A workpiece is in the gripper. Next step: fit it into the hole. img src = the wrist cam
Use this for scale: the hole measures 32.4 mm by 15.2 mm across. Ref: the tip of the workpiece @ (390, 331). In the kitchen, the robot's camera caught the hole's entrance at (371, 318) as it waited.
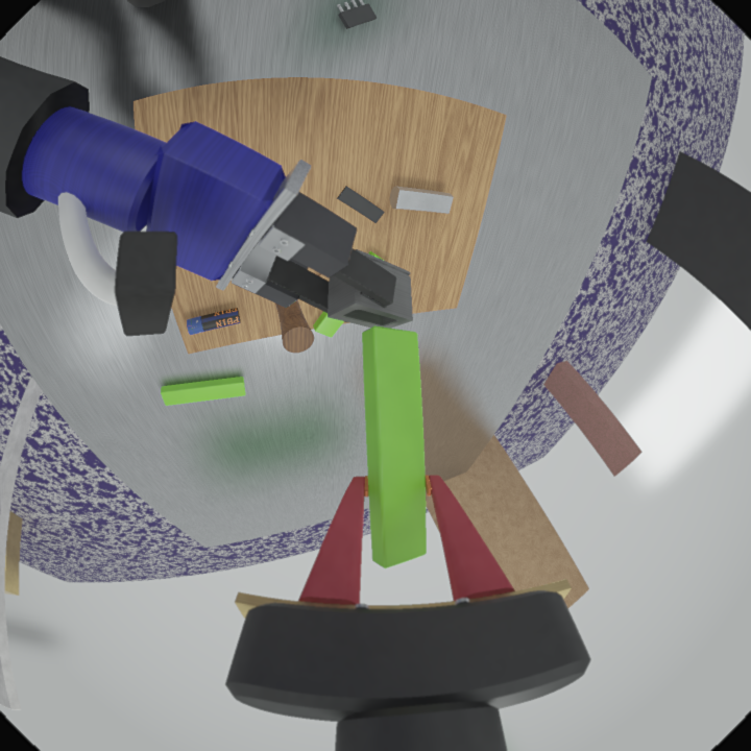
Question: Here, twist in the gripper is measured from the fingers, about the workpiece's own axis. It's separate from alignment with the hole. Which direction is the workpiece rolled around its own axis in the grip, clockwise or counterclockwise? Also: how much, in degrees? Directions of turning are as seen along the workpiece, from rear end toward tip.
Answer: clockwise, 32°
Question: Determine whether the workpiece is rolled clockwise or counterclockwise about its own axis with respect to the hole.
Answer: counterclockwise
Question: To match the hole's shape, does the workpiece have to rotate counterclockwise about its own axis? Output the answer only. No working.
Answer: no
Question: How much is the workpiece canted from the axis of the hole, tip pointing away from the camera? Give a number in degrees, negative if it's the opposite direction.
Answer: -2
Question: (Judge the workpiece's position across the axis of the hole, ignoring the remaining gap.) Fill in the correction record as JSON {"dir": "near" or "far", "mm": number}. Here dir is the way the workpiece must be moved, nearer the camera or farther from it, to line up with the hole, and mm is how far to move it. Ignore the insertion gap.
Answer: {"dir": "far", "mm": 3.5}
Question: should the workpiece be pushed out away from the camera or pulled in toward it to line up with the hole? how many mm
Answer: pushed out away from the camera, 3.5 mm
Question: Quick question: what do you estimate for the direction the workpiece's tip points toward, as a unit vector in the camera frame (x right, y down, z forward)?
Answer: [-0.04, -0.99, 0.13]
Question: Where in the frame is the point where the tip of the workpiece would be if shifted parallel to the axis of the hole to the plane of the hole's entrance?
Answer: (389, 316)
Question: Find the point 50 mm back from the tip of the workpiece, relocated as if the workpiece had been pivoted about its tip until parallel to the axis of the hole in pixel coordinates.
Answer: (391, 417)
